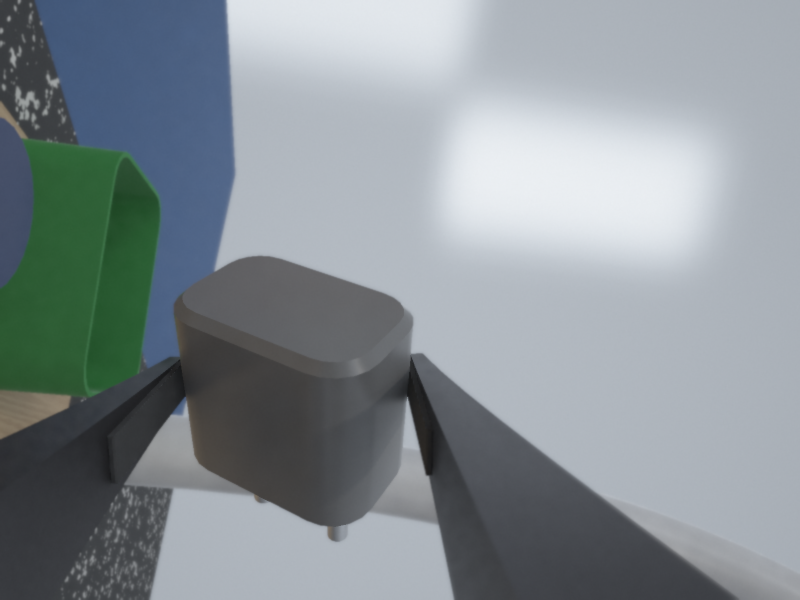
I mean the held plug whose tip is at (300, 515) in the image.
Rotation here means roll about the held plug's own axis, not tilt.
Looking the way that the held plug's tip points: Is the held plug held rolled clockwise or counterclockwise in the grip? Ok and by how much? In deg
32 degrees clockwise
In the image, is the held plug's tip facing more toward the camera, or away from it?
away
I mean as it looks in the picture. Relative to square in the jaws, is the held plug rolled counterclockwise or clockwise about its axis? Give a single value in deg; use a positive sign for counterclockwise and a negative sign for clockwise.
-32
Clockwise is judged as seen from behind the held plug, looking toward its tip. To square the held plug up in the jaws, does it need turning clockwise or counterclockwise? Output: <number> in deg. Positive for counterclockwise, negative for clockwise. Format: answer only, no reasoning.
32
